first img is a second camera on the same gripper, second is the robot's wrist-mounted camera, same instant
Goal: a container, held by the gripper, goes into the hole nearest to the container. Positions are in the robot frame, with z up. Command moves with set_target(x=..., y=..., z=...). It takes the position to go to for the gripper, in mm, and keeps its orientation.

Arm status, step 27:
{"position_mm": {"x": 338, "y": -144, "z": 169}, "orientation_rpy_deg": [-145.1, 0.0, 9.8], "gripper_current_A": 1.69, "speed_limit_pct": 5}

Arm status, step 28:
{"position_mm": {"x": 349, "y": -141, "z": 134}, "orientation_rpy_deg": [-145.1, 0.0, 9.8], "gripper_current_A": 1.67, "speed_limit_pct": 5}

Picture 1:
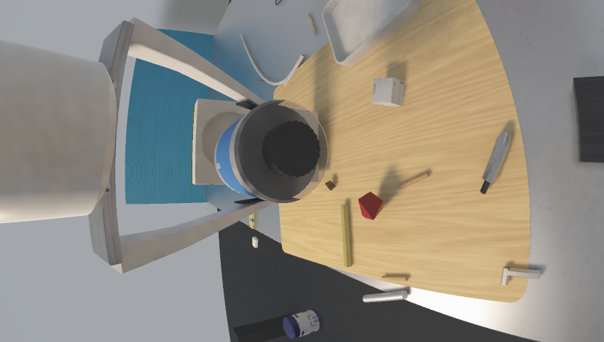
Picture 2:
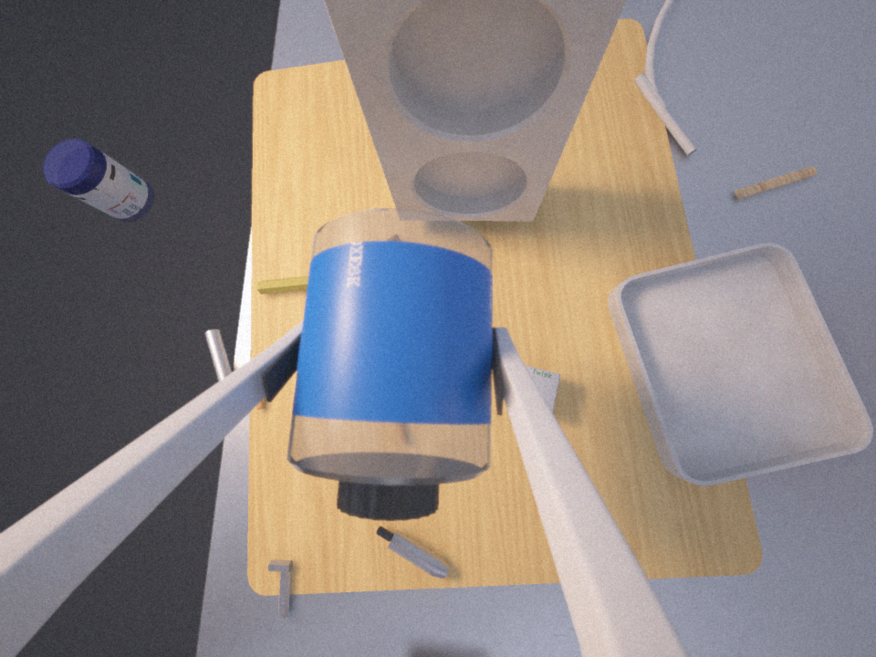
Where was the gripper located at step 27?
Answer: {"x": 338, "y": -144, "z": 169}
